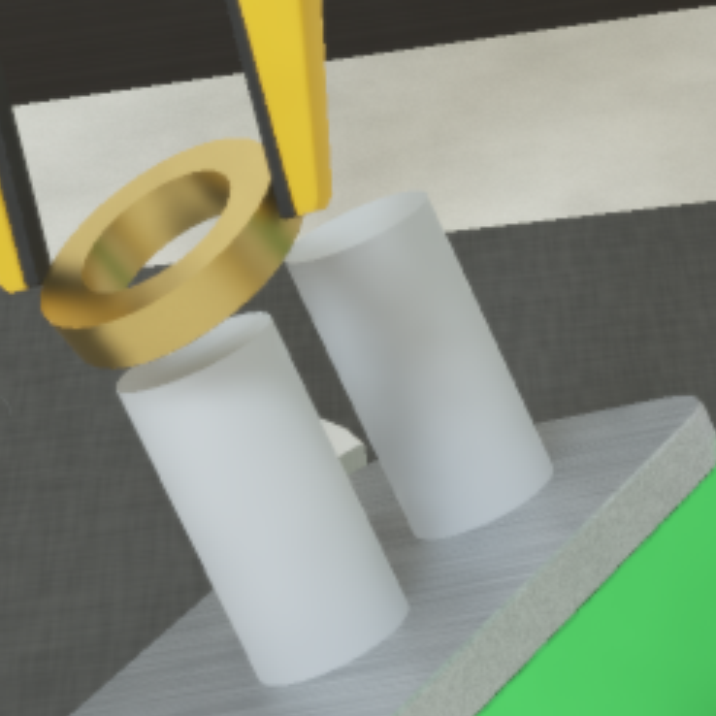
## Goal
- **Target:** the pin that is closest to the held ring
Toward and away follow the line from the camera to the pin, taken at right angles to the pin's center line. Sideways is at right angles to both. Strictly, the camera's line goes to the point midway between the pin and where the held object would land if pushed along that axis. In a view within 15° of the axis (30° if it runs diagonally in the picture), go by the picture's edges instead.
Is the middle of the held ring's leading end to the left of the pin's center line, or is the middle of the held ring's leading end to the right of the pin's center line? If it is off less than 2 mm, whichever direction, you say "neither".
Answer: right
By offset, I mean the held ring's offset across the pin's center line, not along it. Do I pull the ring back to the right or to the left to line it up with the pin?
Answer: left
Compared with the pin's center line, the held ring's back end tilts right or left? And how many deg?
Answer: left, 11.9°
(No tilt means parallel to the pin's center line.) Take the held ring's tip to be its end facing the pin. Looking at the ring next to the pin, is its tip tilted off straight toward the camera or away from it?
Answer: Its tip is tilted off away from the camera.
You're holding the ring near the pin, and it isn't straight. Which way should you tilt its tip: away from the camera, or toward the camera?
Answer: toward
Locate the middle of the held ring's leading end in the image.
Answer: [190, 272]
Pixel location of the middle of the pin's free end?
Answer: [193, 351]
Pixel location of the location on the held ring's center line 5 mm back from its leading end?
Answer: [171, 249]
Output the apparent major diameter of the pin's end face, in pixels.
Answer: 170 px
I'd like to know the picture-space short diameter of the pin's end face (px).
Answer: 38 px
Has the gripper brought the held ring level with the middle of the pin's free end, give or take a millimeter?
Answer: no
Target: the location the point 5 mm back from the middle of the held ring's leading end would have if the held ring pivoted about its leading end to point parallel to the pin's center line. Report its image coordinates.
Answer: [176, 243]
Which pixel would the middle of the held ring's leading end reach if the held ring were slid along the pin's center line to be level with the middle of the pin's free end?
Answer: [224, 342]
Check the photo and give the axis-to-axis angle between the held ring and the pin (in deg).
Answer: 18.4°
